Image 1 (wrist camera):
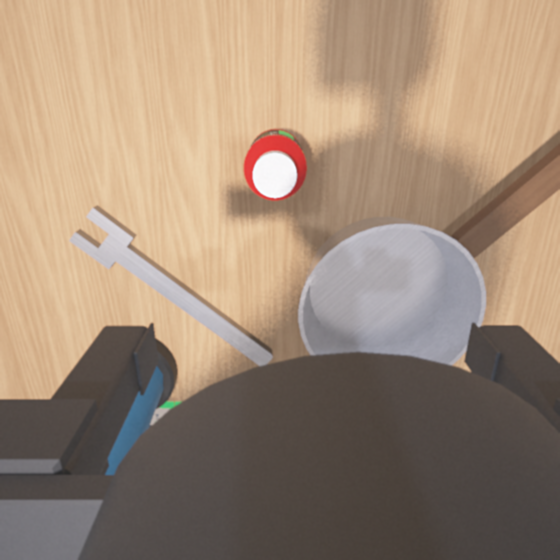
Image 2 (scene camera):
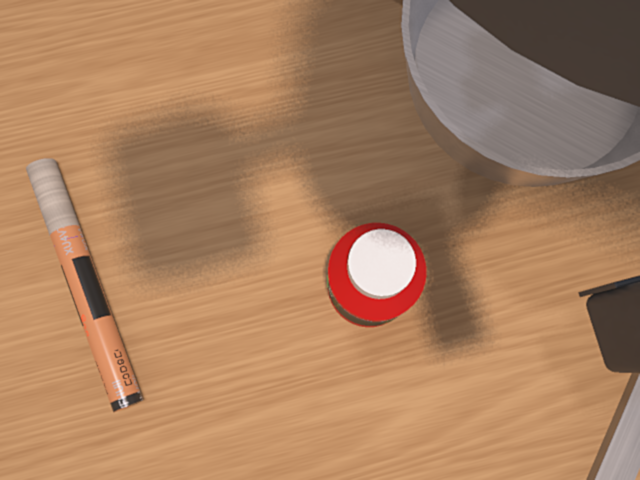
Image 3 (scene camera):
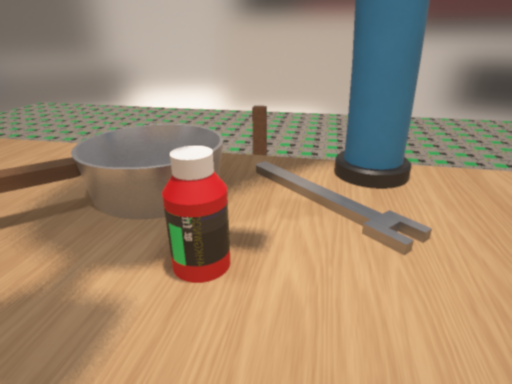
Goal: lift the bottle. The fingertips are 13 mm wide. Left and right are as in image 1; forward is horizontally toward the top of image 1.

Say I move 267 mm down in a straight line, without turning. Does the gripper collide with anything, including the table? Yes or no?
Yes
